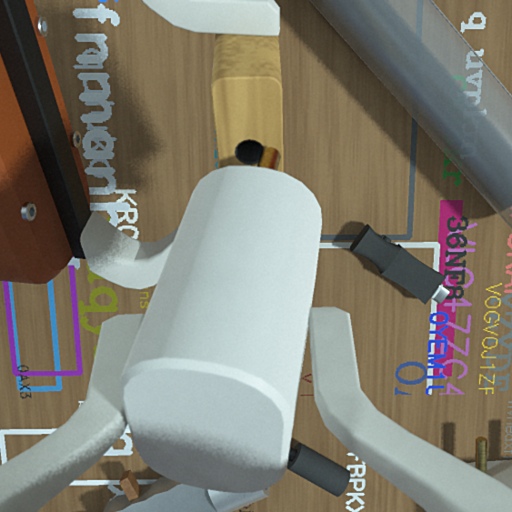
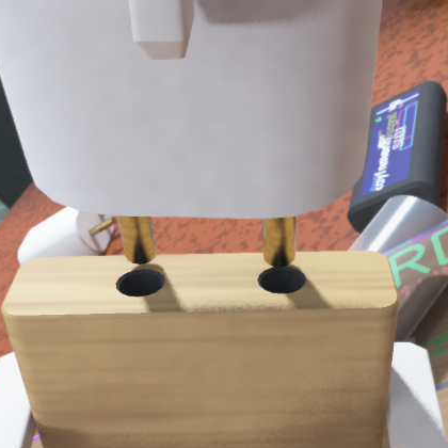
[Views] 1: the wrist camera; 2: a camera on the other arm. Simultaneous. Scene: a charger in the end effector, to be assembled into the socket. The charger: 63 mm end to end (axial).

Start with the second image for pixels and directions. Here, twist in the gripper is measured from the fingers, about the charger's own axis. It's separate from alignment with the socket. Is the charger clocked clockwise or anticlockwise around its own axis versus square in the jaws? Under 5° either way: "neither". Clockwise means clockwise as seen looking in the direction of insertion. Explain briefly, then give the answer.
Across its tip, its midline runs from (126, 255) to (294, 259)
Square in the fingers, that would run from (126, 258) to (294, 255)
So it's rolled about 3° clockwise
So: neither
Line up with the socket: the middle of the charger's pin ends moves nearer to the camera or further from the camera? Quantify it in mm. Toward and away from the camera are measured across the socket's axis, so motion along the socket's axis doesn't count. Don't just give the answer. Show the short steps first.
The second image: tip at (210, 257), socket at (211, 281)
The first image: tip at (269, 188), socket at (252, 187)
Let g be the gap along the axis, d the offset away from the second image's camera, and s the offset to the right in the second image
s ≈ 0.1 mm
In the second image it looks 3.3 mm out along the axis: 0.82 g + 0.57 d = 3.3
In the first image it looks 4.0 mm across the axis (right is positive): 0.99 d + 0.14 s = 4.0
Solving: g = 1.2 mm, d = 4.0 mm
So: Nearer, 4.0 mm
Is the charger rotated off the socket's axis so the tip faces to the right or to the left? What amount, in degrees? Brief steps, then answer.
Tip at (210, 257)
30 mm back along its center line: (190, 52)
If it were straight, that would be at (192, 32)
The difference has a component of 3.8 px to the left
At about 9.15 px/mm, that's 3.8 / 9.15 = 0.4 mm
Its tail end leans asin(0.4 / 30) = 1° that way, so its tip points to the right
So: Right, 1°
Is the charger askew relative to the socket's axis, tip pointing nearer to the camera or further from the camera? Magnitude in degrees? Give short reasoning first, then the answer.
If it were straight, the charger would be seen about 57° from end-on
It's seen about 47° from end-on
Its tail end leans 57 - 47 = 10° nearer to the camera, so its tip points further from the camera
So: Further, 10°
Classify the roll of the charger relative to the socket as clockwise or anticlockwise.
Clockwise
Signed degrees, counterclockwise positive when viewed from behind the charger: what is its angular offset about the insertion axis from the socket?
-3
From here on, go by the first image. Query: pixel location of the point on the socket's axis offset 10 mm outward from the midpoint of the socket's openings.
(252, 216)
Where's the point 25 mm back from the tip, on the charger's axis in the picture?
(249, 267)
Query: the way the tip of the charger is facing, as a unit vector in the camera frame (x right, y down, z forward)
[0.15, -0.72, 0.68]
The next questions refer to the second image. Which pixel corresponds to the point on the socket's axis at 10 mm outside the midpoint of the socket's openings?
(206, 215)
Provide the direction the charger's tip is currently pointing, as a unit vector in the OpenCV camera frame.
[0.00, 0.67, 0.75]
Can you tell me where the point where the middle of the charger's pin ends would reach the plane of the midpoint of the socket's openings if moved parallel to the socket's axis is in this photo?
(210, 264)
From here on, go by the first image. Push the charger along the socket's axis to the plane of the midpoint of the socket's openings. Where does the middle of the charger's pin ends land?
(269, 185)
